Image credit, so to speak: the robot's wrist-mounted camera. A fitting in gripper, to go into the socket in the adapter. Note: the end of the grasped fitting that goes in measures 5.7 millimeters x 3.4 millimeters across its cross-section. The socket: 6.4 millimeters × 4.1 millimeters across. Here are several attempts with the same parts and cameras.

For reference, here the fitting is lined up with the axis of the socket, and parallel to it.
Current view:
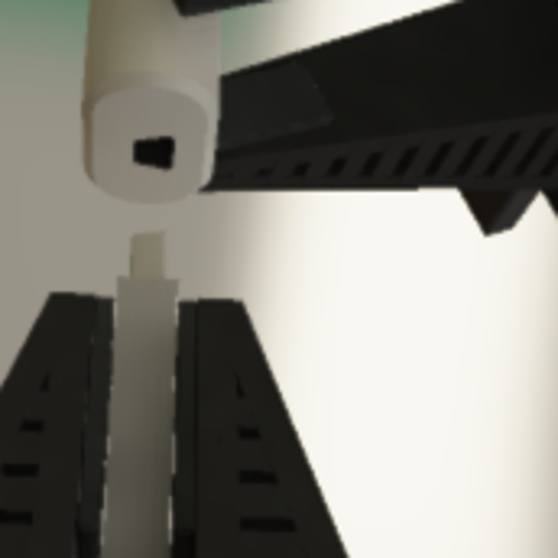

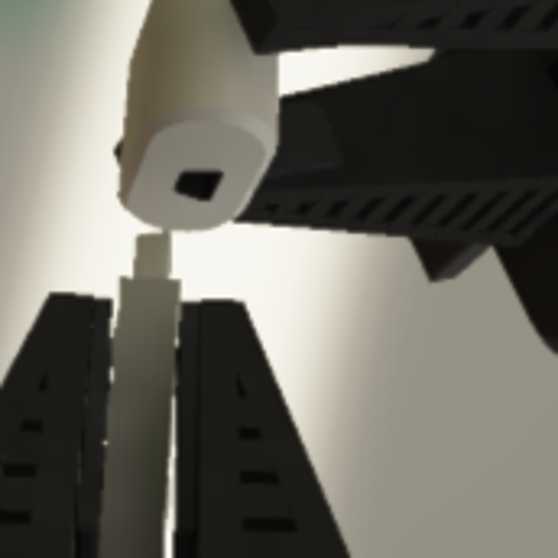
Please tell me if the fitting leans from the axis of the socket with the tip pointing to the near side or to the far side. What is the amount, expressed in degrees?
0.0 degrees

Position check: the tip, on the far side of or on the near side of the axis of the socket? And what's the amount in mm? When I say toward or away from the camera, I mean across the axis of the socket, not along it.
0.3 mm to the far side

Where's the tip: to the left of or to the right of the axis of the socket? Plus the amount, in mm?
3.8 mm left

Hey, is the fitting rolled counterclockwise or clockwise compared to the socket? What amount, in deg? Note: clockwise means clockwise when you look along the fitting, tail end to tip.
13.0 degrees counterclockwise

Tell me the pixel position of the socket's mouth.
x=197, y=184

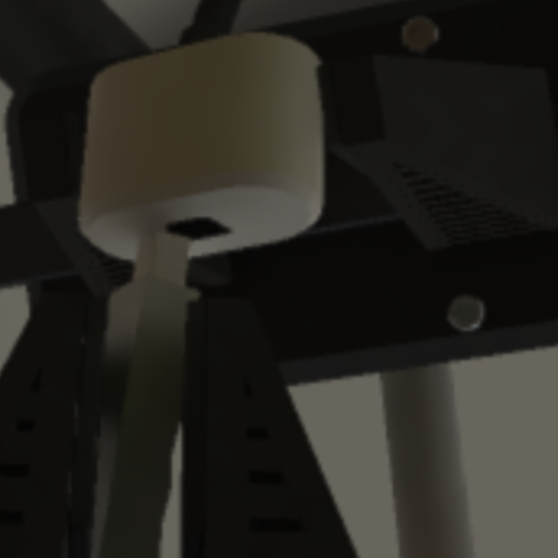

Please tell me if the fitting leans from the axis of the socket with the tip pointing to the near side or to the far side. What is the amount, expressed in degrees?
1.2 degrees to the near side

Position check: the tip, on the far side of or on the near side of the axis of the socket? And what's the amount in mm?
1.7 mm to the far side

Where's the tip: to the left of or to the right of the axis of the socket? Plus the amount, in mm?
3.0 mm left

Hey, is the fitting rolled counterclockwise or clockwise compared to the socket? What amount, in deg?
32.4 degrees counterclockwise

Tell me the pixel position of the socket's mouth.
x=194, y=229

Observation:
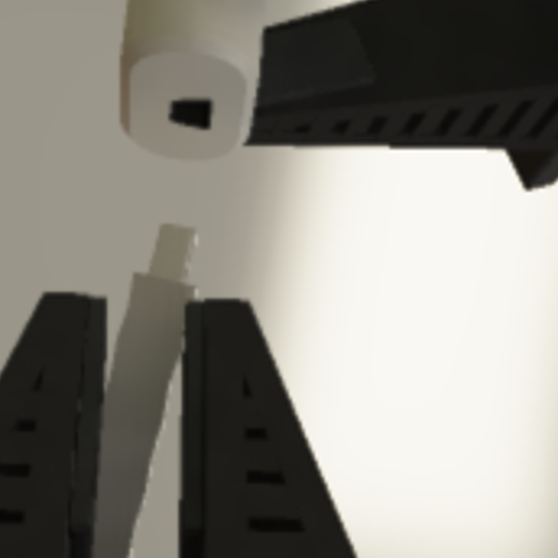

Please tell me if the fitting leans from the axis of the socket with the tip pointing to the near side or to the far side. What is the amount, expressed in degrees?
12.4 degrees to the near side

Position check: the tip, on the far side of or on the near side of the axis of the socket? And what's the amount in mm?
0.0 mm

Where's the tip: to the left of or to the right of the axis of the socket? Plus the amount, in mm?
0.0 mm

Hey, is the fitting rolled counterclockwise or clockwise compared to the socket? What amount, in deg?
0.0 degrees

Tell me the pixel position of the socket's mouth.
x=190, y=113

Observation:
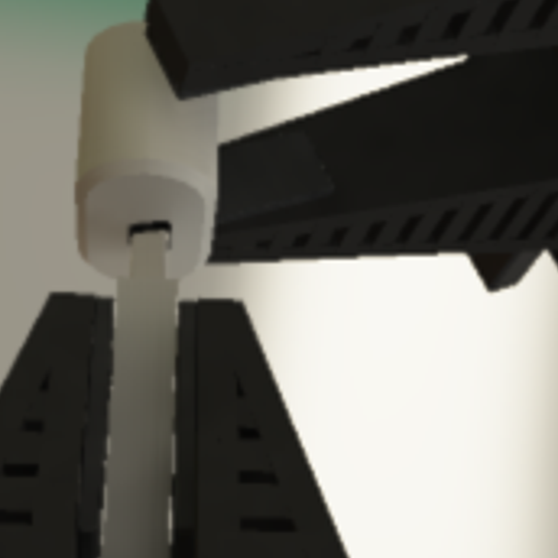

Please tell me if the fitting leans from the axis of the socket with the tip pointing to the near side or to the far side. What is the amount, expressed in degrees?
0.0 degrees

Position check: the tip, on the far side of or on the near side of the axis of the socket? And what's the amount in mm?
0.1 mm to the near side

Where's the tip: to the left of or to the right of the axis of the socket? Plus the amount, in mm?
0.0 mm

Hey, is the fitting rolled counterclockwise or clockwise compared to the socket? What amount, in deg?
0.0 degrees

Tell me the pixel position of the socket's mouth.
x=149, y=235
